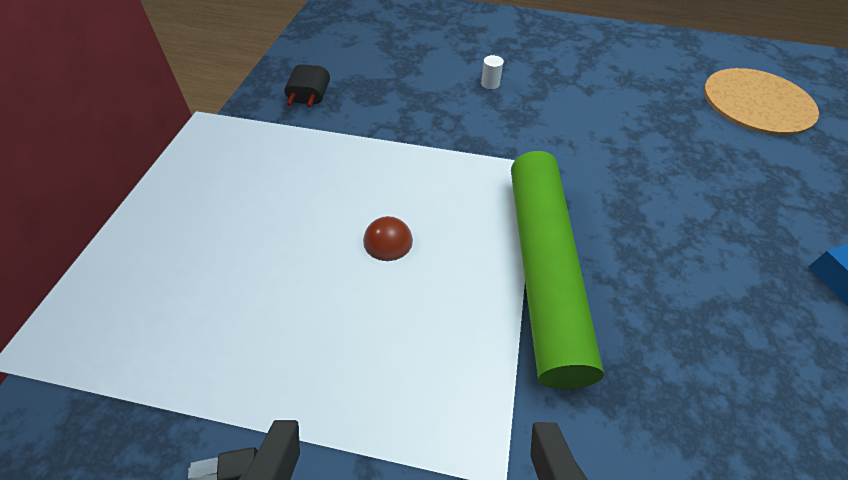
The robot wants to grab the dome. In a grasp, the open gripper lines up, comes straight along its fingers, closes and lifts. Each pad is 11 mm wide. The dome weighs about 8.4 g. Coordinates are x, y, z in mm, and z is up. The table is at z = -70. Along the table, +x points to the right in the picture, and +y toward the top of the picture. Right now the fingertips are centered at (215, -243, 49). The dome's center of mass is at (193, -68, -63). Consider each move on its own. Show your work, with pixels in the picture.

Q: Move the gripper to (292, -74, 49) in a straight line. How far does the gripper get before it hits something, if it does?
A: Path of the gripper's tip: (415, 438) to (557, 121)
Height above the table: 119 mm to 119 mm
Nothing is in the way.
Answer: All the way

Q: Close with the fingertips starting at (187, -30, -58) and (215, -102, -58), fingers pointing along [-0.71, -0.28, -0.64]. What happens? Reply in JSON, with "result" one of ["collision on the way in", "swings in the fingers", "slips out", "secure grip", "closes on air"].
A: Open fingertips: (382, 193) and (416, 270)
Their height above the table: 12 mm
Way in: clear.
The fingers overlap it by 5 mm from their tips.
They meet a corner or a slope.
That's too steep for friction to hold.
Answer: {"result": "slips out"}
